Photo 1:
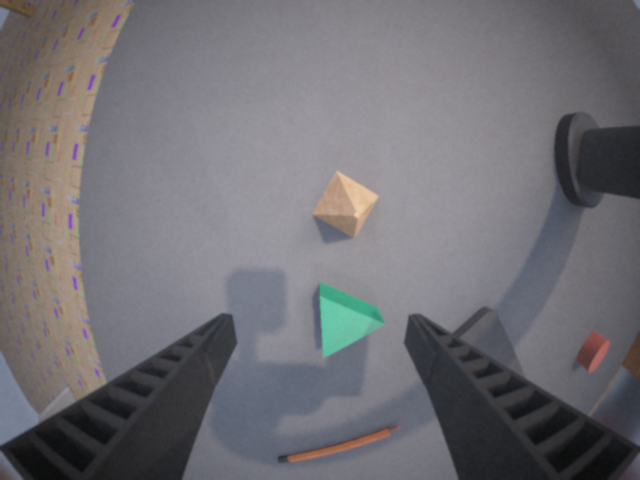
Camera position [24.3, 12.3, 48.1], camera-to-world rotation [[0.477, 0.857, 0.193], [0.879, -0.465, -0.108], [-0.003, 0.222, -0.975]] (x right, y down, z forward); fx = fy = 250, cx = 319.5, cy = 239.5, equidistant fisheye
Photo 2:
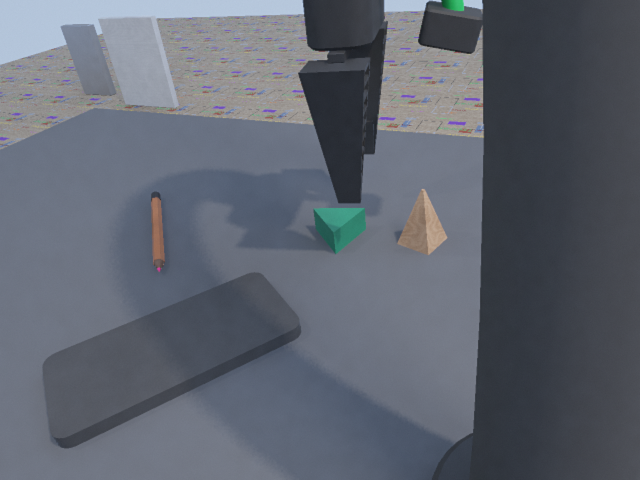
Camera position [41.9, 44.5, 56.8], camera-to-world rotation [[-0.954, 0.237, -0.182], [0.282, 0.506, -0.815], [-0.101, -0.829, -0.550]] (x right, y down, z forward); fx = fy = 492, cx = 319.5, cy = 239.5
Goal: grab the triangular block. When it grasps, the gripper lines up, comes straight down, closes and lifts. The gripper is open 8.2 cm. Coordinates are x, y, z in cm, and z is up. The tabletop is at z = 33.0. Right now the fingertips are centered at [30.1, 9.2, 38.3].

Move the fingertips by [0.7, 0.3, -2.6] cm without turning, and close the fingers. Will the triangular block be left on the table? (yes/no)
yes
